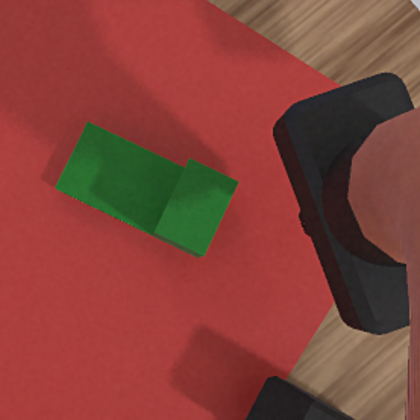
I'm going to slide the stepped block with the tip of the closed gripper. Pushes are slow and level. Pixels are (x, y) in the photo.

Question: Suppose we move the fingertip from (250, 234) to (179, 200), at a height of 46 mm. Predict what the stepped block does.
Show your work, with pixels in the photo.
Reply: In the photo, it goes mostly left.
The center of mass is at (169, 200). Projected to the push's height, it's at (171, 196).
The push's line passes through the center of mass.
Pushing left, through the center of mass, slides it with almost no turn.
Answer: It slides along with almost no turn.
